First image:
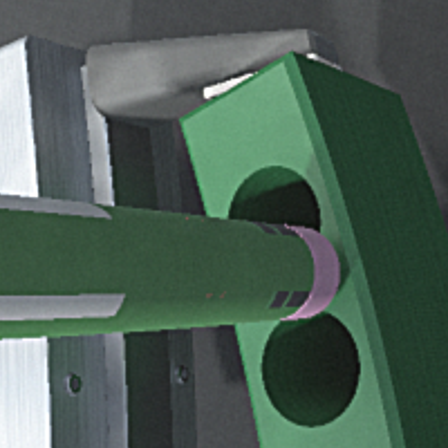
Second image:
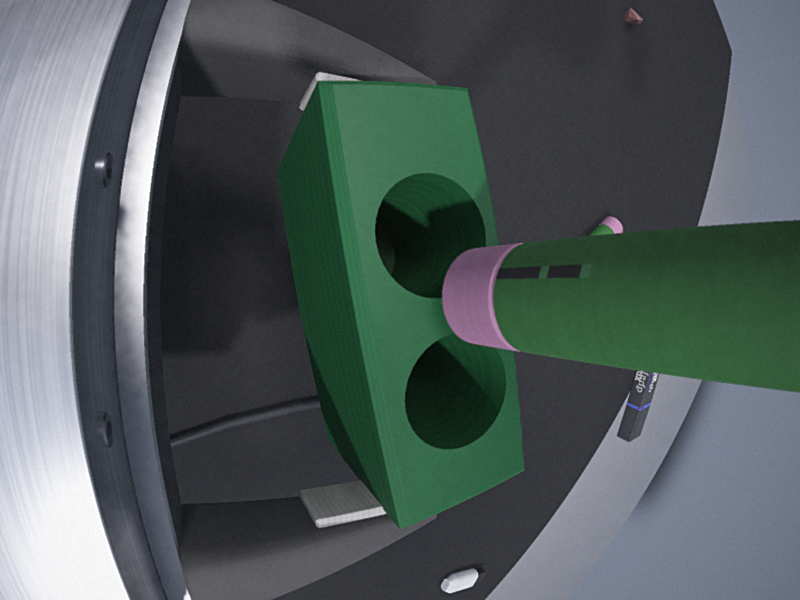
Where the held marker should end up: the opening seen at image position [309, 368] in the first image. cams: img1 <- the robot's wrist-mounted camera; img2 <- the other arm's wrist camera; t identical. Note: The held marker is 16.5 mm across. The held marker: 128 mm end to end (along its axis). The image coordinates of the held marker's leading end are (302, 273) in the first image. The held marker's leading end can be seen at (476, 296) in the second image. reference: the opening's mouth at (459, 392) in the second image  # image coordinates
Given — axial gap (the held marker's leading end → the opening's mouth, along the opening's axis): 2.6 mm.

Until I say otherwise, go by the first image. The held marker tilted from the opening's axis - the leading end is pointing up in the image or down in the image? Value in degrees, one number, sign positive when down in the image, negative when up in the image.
-1
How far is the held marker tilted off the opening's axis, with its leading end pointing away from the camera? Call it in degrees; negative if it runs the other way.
5
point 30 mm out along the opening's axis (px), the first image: (220, 381)
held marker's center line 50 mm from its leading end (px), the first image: (156, 270)
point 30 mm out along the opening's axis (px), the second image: (590, 440)
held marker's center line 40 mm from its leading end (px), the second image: (712, 303)
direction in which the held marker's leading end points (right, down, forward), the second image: [-0.50, -0.03, 0.87]
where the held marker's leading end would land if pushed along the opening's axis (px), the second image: (468, 296)
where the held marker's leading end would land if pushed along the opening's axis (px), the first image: (308, 273)
